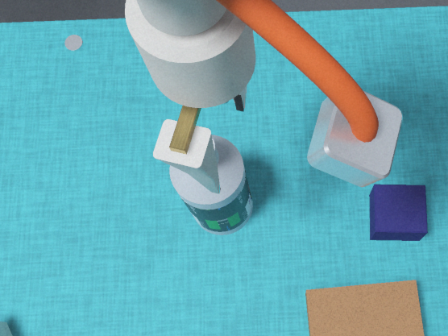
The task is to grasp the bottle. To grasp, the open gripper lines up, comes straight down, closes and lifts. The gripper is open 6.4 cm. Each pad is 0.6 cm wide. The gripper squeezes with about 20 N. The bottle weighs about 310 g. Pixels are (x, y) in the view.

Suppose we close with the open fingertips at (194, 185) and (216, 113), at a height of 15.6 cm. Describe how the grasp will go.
It's held firmly, and lifts cleanly.
